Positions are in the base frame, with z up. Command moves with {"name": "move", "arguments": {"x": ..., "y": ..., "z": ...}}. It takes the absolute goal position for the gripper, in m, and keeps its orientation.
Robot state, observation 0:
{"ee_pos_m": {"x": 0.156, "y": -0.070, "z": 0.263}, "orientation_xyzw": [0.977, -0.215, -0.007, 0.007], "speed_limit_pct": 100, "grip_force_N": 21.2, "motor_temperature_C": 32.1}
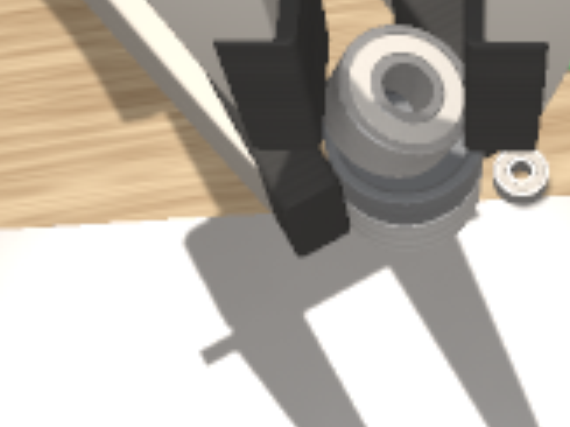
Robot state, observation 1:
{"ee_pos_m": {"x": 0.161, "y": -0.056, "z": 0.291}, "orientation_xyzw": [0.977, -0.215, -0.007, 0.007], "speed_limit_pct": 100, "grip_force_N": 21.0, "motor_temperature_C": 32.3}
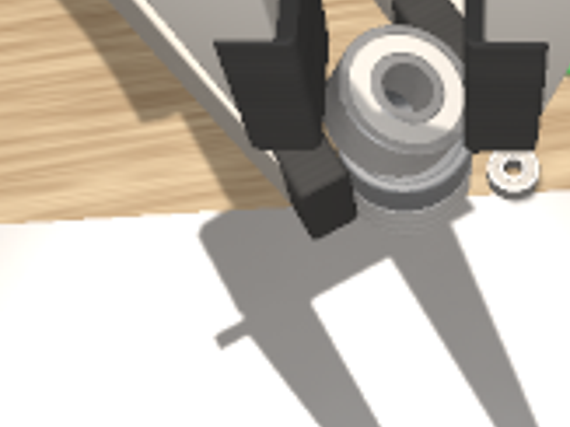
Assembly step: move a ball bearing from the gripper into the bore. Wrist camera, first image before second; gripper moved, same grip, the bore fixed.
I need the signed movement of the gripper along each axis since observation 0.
{"x": 0.005, "y": 0.014, "z": 0.028}

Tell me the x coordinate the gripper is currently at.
0.161

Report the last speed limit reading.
100%

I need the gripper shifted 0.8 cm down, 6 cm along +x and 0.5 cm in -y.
{"name": "move", "arguments": {"x": 0.221, "y": -0.061, "z": 0.283}}
